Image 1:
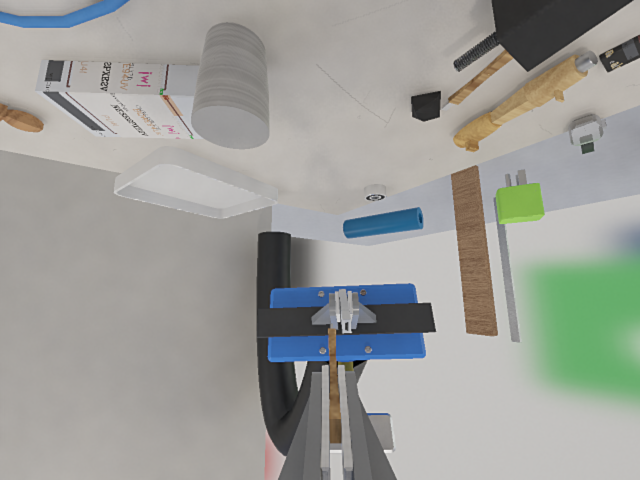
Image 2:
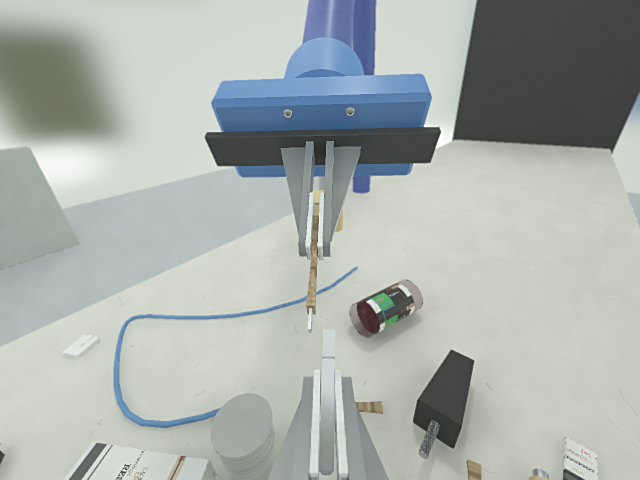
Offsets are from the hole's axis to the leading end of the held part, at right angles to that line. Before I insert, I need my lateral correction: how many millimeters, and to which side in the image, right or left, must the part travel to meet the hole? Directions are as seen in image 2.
7.1 mm, right
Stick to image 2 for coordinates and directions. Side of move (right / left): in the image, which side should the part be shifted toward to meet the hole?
Right
